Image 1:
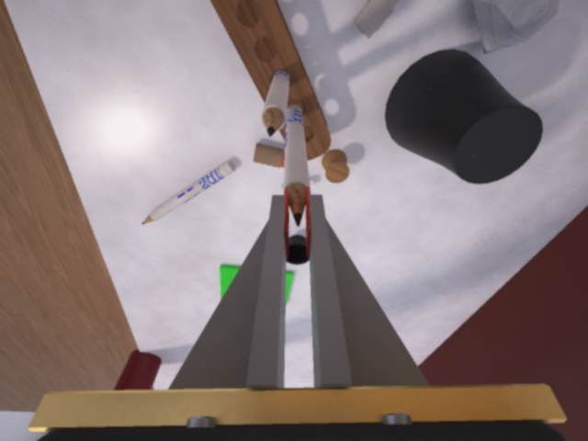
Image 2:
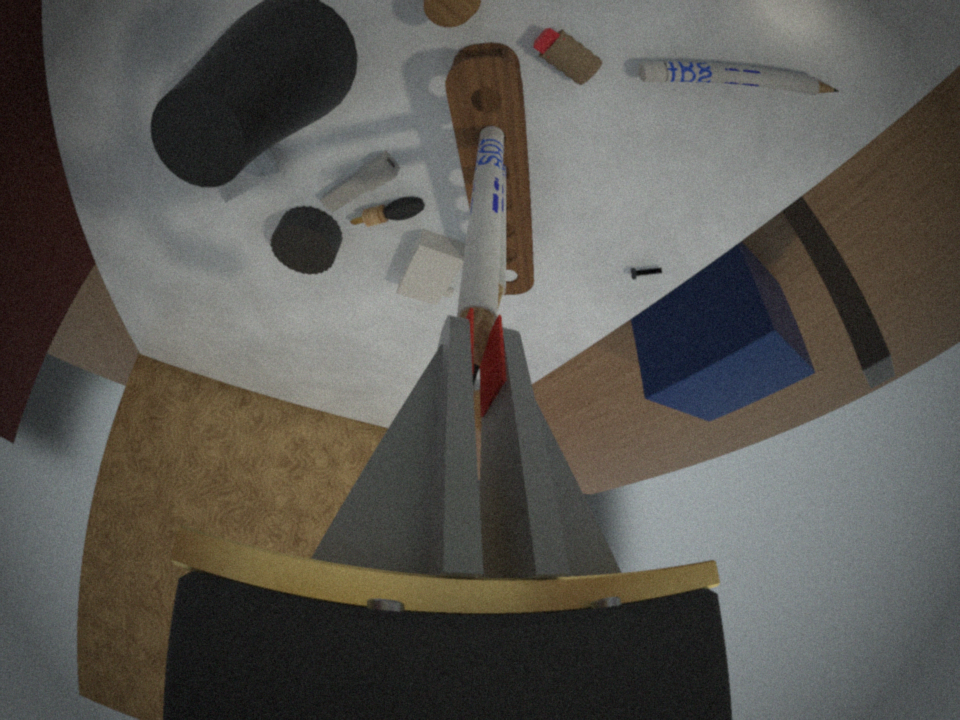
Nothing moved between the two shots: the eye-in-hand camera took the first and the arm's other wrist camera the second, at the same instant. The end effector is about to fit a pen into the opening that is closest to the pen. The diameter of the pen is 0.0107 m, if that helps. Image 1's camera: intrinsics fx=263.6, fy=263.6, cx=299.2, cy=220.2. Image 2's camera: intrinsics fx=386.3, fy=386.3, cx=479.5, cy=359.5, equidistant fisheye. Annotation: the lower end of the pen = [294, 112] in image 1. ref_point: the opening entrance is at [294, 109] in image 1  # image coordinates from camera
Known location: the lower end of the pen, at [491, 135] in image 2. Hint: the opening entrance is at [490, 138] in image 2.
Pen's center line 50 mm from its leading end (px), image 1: [295, 139]
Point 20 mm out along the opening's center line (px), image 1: [294, 118]
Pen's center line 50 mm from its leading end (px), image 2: [486, 196]
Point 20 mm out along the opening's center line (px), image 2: [489, 159]
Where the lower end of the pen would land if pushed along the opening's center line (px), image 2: [491, 135]
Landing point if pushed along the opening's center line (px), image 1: [294, 112]

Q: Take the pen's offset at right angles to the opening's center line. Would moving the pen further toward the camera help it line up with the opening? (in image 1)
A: Yes

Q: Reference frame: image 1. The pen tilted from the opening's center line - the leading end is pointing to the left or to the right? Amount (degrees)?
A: Left, 1°

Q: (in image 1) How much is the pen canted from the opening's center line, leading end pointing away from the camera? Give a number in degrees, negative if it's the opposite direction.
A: 0
